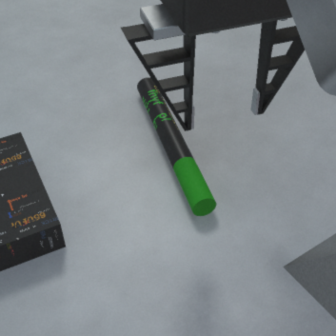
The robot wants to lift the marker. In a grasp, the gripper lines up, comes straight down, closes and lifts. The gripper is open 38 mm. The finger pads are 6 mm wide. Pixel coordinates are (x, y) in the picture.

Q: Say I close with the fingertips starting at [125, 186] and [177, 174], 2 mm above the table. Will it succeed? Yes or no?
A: No
